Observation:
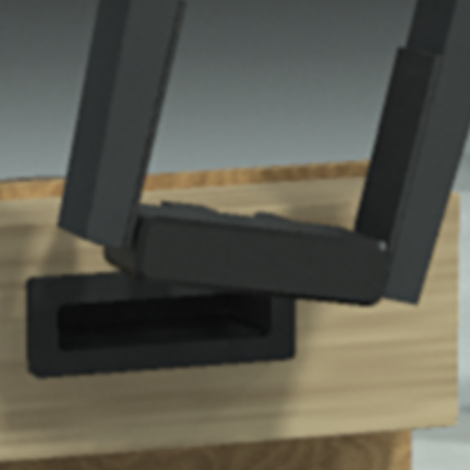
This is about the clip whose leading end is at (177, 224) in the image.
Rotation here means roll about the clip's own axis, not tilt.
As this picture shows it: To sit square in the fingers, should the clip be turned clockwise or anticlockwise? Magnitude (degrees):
clockwise, 4°
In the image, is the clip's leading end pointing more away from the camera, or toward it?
away
